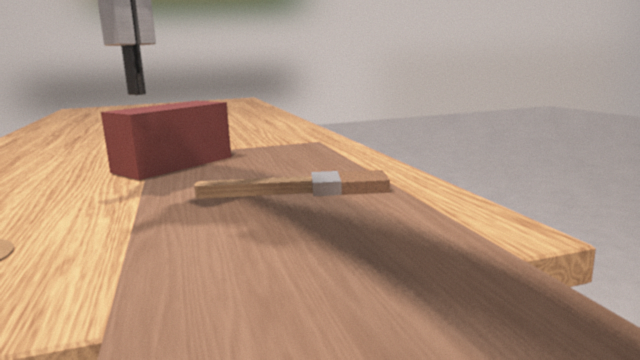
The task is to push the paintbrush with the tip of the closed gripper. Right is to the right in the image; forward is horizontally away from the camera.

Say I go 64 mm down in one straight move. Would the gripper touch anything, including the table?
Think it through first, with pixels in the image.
Path of the gripper's tip: (137, 94) to (146, 167)
Height above the table: 98 mm to 34 mm
Nothing is in the way.
Answer: No.
